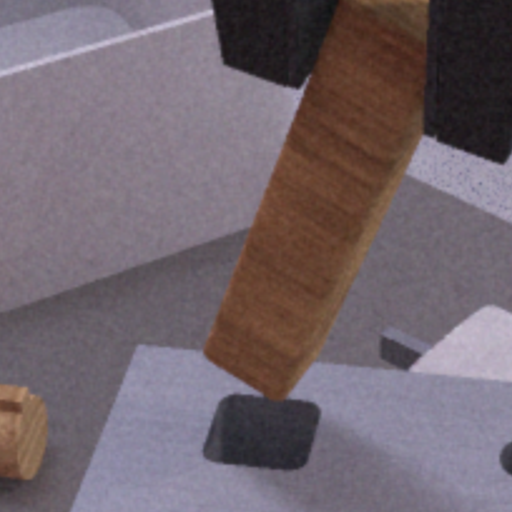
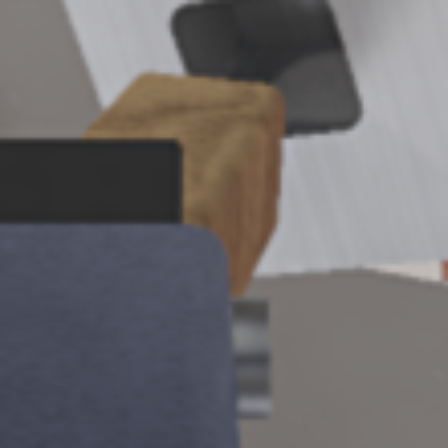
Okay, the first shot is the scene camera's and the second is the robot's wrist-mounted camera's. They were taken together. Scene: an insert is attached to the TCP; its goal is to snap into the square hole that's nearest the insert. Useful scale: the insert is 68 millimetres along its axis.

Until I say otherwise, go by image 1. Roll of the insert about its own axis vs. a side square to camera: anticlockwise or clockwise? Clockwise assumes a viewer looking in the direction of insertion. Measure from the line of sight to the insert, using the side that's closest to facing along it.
Clockwise

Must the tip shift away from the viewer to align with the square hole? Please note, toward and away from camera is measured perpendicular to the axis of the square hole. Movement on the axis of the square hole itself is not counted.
No

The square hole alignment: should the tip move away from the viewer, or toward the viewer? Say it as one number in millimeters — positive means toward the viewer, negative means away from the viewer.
3.2

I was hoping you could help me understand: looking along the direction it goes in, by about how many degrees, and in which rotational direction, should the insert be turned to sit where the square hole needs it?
16° counterclockwise

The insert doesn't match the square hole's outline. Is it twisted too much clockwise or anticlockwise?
clockwise

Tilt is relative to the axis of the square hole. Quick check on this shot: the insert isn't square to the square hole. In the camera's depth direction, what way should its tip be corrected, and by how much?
Toward the camera, 12°

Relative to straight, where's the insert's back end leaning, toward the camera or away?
It's leaning toward the camera.

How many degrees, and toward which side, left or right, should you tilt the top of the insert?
18 degrees, left

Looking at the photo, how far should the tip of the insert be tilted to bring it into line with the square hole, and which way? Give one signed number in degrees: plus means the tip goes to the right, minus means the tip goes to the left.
18°
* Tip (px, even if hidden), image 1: (261, 353)
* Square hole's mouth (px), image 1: (262, 431)
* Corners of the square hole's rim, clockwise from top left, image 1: (222, 392), (324, 402), (304, 472), (198, 461)
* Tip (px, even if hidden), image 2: (204, 154)
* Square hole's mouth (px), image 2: (266, 67)
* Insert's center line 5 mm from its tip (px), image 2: (193, 170)
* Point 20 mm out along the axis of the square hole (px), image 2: (219, 203)
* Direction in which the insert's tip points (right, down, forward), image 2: [0.22, -0.09, 0.97]
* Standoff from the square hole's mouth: 12.4 mm
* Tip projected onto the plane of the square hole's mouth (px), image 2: (234, 73)
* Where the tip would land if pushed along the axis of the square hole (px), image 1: (265, 417)

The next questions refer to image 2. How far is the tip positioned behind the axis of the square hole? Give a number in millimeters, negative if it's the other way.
1.9

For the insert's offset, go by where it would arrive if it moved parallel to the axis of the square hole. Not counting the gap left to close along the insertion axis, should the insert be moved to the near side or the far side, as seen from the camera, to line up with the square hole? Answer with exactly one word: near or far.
near
